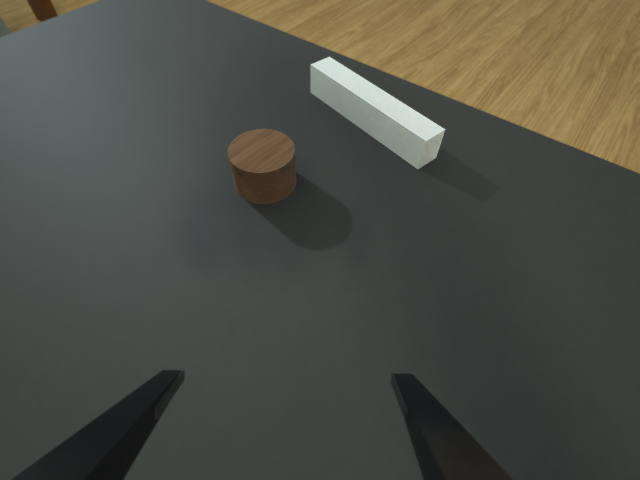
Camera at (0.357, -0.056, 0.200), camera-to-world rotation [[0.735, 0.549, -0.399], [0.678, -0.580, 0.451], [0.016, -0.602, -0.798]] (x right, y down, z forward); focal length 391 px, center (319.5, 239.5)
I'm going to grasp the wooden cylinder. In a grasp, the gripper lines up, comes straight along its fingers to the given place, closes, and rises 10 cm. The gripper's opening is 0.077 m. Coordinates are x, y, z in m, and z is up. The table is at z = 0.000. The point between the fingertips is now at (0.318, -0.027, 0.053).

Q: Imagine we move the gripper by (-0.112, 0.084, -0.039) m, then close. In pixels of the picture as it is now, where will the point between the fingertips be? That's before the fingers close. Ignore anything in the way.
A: (262, 186)

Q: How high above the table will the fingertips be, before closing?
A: 0.014 m

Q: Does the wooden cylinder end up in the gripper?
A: No
